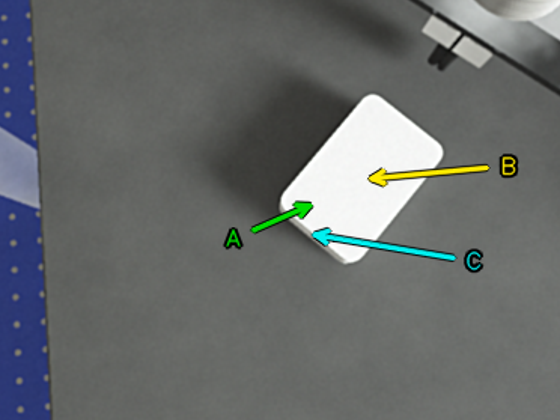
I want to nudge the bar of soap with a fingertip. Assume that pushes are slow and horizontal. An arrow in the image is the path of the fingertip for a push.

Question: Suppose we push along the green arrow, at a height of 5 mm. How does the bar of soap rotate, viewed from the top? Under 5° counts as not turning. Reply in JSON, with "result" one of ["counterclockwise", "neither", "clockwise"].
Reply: {"result": "neither"}
